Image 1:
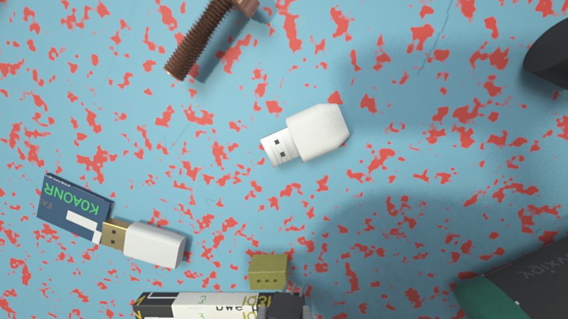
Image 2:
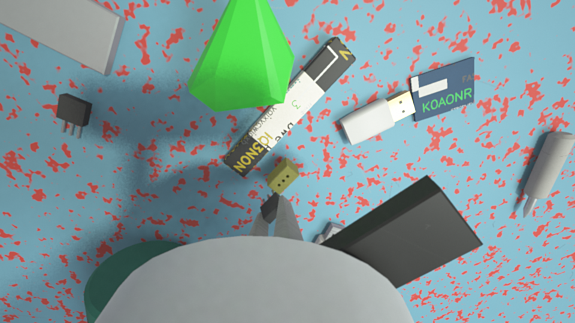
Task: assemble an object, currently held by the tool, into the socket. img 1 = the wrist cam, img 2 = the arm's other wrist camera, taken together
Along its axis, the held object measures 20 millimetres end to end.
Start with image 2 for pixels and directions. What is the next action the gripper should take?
Swing the object's back end 10° to the left and 6° away from the viewer, pivoting on its tip. Twist it 5° anticlockwise, as seen from its back end. Move the object 8.6 mm to the right and 8.0 mm toward the viewer. Then push it straight in.
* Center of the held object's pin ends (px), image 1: x=295, y=284
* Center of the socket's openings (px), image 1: x=267, y=281
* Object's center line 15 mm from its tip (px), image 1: x=285, y=313
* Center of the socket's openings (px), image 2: x=283, y=180
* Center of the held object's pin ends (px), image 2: x=267, y=195
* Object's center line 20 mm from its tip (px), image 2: x=275, y=213
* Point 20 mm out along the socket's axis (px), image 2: x=285, y=201
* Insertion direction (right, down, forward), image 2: [-0.06, -0.41, 0.91]
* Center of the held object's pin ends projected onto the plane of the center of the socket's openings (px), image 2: x=268, y=194
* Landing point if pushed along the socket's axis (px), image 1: x=295, y=282
